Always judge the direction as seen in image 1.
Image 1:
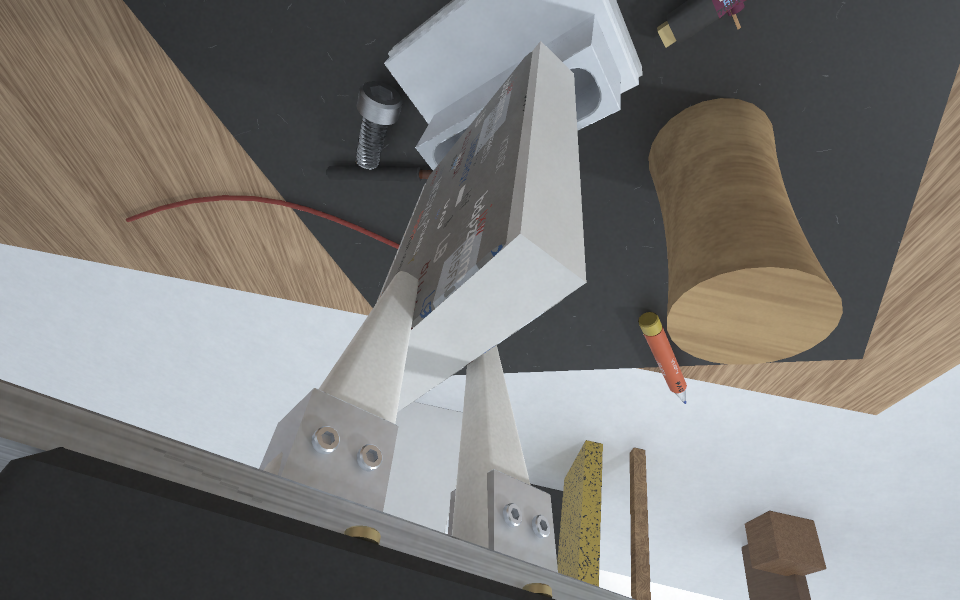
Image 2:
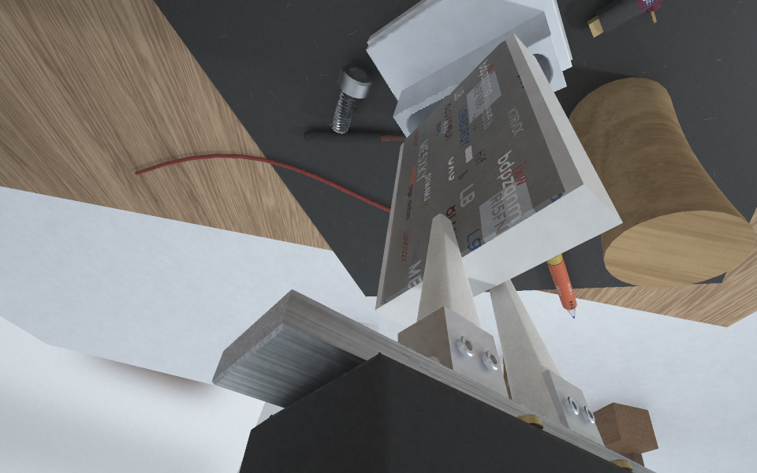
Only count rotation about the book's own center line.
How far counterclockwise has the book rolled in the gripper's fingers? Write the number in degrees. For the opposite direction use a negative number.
2.8

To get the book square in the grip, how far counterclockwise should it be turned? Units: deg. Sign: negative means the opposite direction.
-2.8
